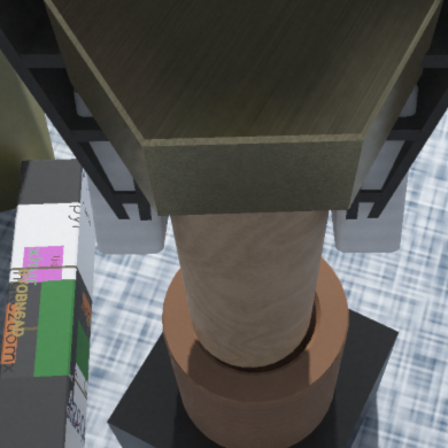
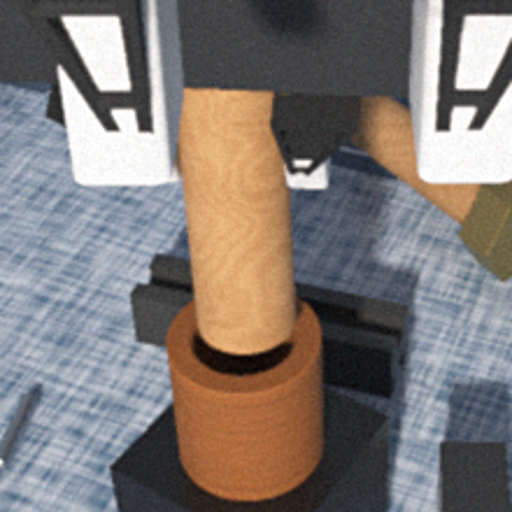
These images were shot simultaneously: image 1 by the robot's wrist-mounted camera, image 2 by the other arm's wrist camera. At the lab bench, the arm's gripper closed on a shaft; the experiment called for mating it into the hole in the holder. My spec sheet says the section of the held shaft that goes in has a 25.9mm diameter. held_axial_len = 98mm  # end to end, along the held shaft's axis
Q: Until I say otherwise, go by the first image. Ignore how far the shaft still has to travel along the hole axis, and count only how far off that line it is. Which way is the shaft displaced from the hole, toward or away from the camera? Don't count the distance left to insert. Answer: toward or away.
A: toward
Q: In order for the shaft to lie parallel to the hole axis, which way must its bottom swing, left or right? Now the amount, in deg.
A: 1° right
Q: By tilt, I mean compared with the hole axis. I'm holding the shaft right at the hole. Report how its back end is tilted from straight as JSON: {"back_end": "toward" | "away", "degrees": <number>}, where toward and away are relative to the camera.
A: {"back_end": "toward", "degrees": 3}
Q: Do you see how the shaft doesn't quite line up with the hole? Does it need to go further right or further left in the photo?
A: It needs to go further right.
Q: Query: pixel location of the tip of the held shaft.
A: (250, 308)
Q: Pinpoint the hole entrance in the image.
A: (255, 312)
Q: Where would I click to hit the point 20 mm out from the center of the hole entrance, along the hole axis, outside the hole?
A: (254, 273)
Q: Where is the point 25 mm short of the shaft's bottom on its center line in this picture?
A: (250, 261)
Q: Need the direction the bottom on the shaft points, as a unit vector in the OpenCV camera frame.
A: [-0.04, 0.43, 0.90]
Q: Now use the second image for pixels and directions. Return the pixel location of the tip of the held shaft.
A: (247, 319)
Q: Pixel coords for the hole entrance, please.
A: (243, 336)
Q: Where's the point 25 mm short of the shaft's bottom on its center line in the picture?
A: (241, 244)
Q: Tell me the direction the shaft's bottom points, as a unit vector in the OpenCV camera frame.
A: [0.01, 0.83, 0.56]
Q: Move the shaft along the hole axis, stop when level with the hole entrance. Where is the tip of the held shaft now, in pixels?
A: (248, 333)
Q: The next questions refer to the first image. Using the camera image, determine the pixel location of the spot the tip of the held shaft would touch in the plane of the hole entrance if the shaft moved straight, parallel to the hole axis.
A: (251, 317)
